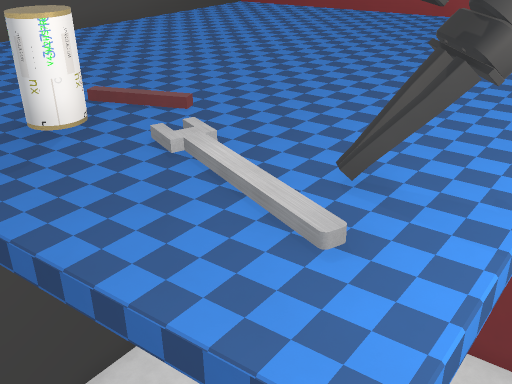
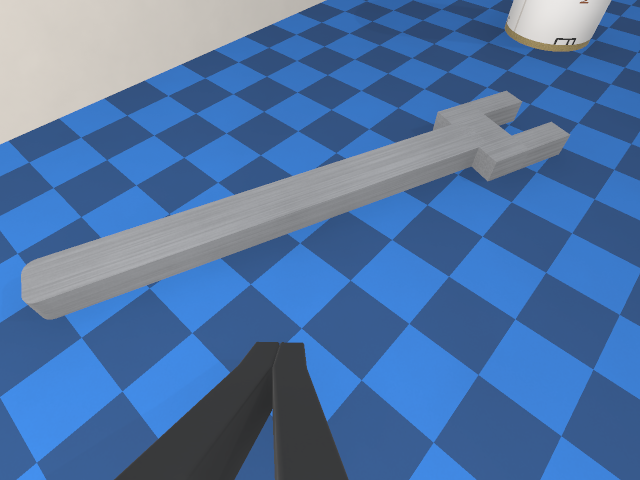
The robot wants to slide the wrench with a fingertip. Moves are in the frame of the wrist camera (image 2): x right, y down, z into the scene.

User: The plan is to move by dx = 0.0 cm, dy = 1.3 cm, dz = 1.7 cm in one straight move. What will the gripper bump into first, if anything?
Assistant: The table
